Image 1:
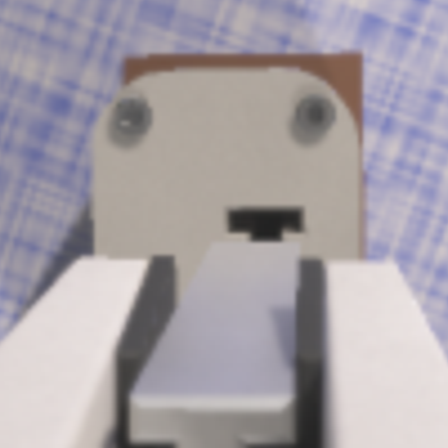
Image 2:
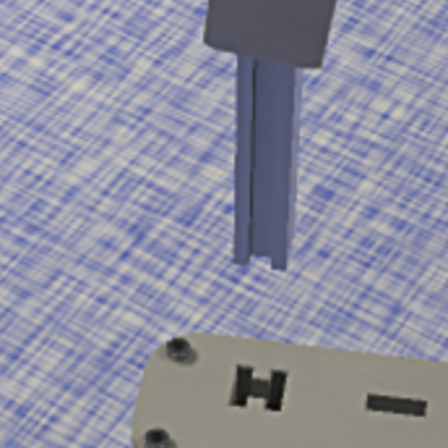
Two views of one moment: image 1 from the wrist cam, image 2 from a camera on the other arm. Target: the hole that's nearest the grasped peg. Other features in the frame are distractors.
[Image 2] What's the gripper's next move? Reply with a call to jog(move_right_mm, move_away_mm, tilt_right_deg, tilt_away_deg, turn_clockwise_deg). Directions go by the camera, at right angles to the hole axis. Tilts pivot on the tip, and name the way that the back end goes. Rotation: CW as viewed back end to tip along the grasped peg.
jog(0.0, 0.0, 0, 0, -2)
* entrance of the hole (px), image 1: (265, 247)
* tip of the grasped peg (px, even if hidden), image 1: (256, 284)
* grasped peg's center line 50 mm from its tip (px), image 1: (236, 367)
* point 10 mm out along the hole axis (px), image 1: (263, 256)
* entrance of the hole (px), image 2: (259, 388)
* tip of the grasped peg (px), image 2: (264, 251)
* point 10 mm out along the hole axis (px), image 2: (260, 352)
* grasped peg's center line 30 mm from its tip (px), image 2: (268, 116)
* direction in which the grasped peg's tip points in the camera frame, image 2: [0.02, 0.63, 0.77]
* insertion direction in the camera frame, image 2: [0.02, 0.63, 0.77]
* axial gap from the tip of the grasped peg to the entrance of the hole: 35.9 mm
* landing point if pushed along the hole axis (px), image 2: (259, 388)
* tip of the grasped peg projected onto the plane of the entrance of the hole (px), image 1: (265, 247)
